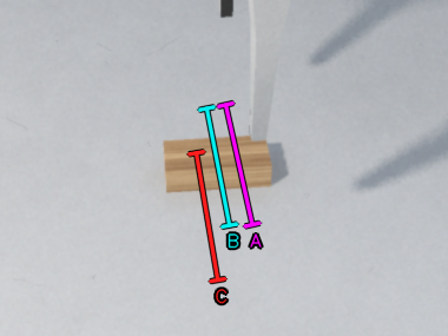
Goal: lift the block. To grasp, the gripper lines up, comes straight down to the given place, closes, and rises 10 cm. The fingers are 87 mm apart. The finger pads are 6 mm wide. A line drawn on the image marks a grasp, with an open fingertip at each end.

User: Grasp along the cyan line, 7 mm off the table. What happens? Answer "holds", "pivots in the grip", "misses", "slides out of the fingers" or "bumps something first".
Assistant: holds
